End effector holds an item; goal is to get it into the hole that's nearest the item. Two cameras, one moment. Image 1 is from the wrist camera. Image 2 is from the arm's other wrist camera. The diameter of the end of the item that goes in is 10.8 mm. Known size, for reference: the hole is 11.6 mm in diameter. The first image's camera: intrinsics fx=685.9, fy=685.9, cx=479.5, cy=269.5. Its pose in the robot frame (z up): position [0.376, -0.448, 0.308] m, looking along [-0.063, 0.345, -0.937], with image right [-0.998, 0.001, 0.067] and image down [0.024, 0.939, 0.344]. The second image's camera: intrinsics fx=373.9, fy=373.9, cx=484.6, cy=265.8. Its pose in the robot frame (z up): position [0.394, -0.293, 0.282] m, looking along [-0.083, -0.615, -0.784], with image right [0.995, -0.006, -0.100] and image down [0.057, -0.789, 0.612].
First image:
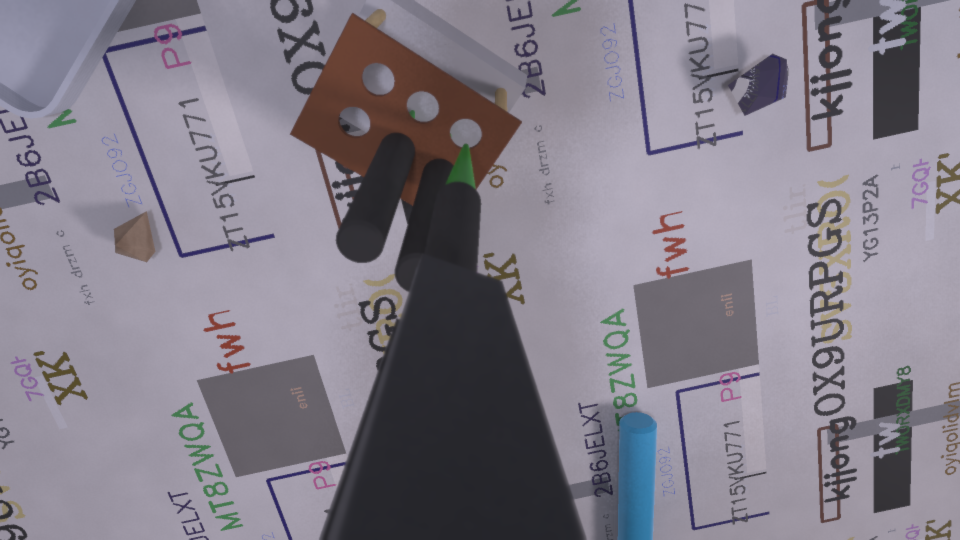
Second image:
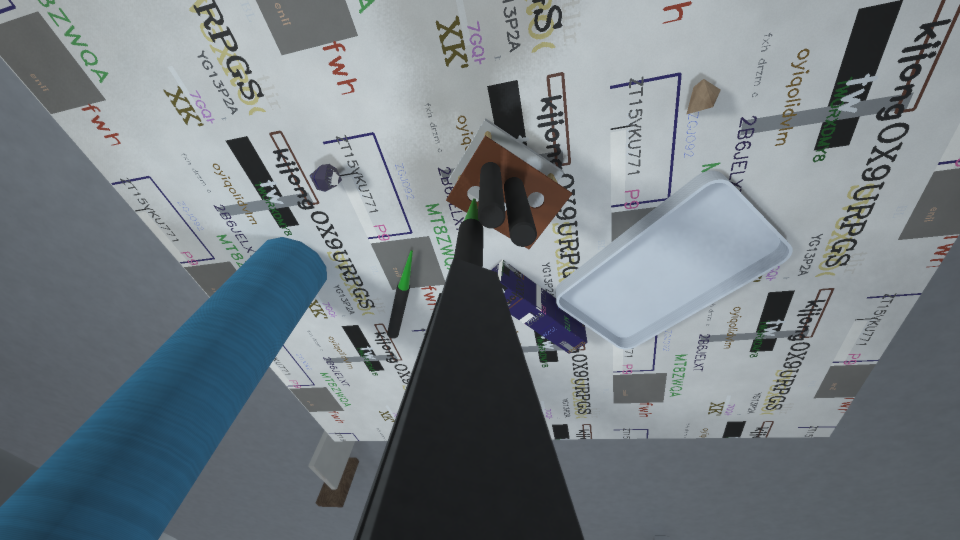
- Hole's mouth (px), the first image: (465, 134)
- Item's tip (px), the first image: (465, 146)
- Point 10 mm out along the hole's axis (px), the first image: (464, 143)
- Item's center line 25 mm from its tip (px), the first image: (462, 172)
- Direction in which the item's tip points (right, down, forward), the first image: [0.03, -0.49, 0.87]
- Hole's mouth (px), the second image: (475, 194)
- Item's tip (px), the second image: (474, 199)
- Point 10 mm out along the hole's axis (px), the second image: (475, 199)
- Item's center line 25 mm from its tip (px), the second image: (472, 214)
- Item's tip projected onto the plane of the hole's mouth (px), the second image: (474, 193)
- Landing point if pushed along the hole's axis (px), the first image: (467, 135)

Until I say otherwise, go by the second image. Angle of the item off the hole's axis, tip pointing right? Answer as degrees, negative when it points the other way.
0

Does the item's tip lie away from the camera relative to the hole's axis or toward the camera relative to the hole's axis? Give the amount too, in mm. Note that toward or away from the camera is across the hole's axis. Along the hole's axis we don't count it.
0 mm

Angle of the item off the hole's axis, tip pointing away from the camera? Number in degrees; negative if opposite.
0

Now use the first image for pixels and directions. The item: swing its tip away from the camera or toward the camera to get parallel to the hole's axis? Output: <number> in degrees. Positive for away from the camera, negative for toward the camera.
0
